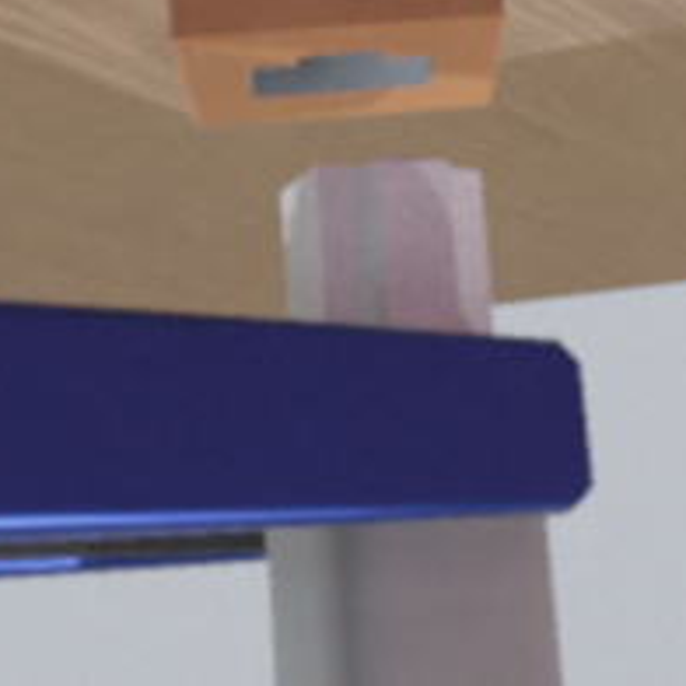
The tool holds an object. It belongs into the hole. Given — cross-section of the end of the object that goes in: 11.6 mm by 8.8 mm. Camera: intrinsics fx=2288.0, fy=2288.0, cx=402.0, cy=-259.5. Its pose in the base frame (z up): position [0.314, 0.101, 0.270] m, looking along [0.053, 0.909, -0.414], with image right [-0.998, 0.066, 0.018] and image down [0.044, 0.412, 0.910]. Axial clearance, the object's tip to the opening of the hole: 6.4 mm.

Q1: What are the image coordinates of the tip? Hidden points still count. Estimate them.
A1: [379, 177]
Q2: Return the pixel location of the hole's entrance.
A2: [341, 77]
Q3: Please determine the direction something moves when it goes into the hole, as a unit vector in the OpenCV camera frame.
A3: [-0.08, -0.91, 0.41]
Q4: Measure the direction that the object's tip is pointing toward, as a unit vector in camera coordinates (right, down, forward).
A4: [-0.08, -0.91, 0.41]
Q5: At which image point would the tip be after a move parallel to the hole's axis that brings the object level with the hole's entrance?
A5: [372, 84]
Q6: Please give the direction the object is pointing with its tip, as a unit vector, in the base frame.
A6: [0.06, -0.01, -1.00]
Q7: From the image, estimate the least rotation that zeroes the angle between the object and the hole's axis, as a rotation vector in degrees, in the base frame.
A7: [0, 0, 0]
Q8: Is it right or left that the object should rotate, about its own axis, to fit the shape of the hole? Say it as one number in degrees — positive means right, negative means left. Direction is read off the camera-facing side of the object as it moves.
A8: -22.6
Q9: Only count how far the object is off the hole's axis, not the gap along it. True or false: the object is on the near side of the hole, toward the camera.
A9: False
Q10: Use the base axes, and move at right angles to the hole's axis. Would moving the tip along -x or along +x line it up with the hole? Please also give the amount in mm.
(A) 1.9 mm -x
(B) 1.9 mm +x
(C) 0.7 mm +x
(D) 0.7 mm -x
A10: B
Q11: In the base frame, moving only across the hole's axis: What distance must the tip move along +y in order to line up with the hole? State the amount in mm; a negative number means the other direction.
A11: -2.3
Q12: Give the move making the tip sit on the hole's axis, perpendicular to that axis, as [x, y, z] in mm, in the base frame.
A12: [1.9, -2.3, 0.1]
